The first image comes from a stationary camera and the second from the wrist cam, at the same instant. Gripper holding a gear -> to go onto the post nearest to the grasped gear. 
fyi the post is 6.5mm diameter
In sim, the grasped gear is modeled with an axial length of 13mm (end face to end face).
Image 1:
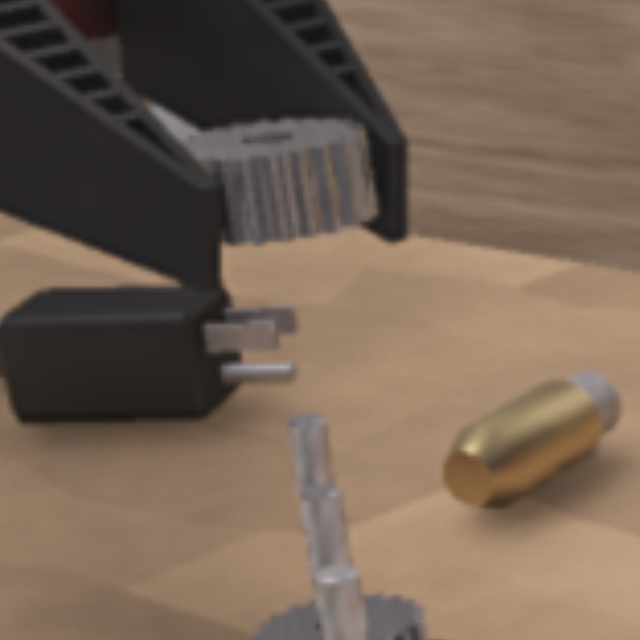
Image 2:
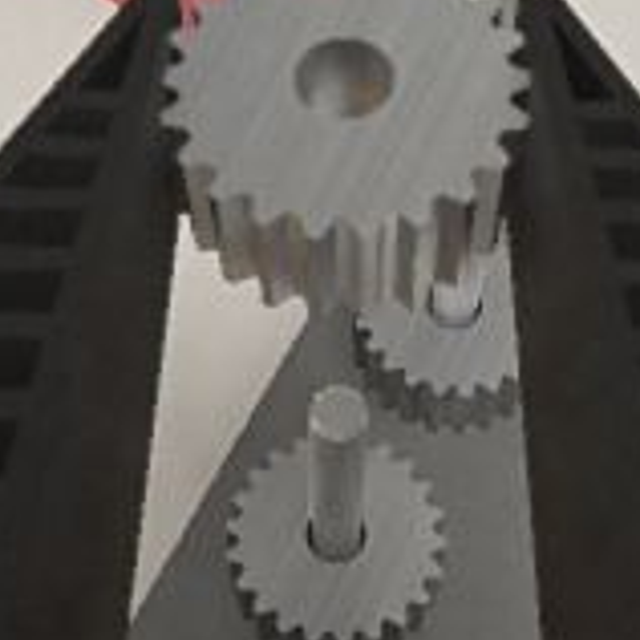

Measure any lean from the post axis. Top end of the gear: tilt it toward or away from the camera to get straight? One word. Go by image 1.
toward

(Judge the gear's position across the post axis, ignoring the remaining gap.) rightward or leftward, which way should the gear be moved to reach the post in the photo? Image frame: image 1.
leftward

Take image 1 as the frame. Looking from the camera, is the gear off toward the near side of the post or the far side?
Near side

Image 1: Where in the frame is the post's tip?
[319, 489]

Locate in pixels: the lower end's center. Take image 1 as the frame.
[280, 222]

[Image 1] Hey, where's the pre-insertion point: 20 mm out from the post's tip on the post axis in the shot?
[299, 368]

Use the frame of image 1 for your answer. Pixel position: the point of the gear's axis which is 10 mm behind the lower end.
[270, 158]

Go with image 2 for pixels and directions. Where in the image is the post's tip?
[338, 411]

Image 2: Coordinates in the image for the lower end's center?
[345, 169]

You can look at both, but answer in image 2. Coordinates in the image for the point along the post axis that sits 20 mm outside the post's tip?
[340, 323]

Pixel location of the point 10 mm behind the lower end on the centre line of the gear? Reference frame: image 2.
[344, 100]

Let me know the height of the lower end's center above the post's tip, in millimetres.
43.6 mm

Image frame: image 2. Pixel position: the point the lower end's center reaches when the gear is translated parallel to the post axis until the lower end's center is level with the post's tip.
[340, 396]

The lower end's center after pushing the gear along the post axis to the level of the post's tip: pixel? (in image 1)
[324, 492]
